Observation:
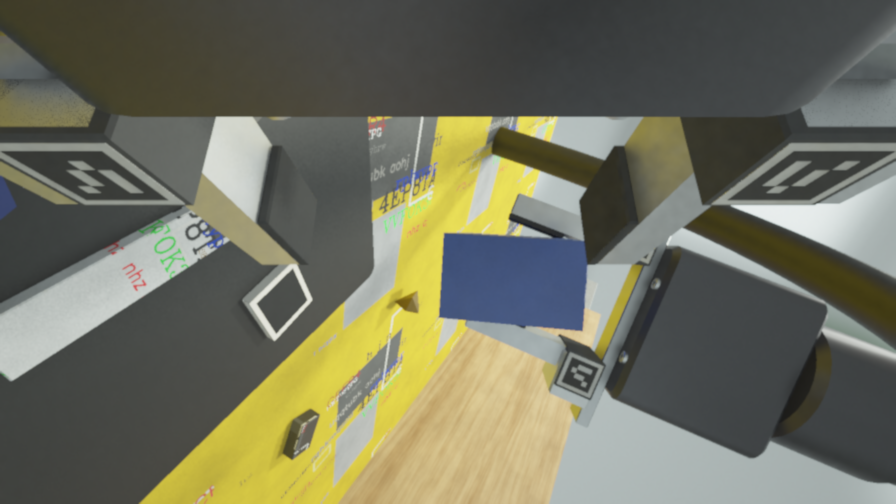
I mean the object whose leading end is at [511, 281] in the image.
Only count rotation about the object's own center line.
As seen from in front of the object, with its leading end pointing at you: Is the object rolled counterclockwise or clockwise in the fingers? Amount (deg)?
counterclockwise, 18 degrees
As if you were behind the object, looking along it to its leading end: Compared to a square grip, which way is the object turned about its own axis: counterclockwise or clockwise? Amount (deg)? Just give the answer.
clockwise, 18 degrees
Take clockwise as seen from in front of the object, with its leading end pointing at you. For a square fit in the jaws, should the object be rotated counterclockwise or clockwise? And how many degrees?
clockwise, 18 degrees
